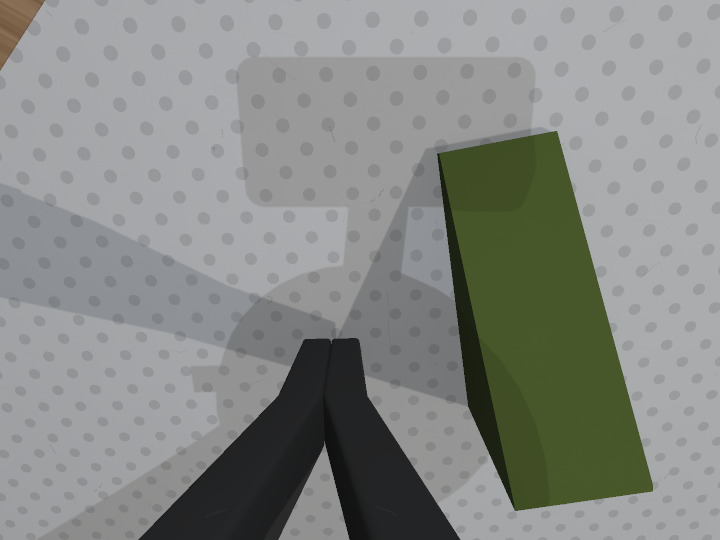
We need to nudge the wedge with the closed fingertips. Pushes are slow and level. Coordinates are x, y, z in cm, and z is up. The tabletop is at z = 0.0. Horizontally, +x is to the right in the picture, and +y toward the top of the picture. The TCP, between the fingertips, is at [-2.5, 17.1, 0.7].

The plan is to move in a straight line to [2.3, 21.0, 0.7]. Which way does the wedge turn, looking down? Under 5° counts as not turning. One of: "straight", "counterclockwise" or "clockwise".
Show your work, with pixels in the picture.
The push goes from [332, 361] to [490, 242].
In the picture, it goes mostly right.
The center of mass is at [527, 338]. Projected to the push's height, it's at [517, 327].
The push's line passes above the center of mass.
Pushing right, above the center of mass, turns it clockwise.
Answer: clockwise
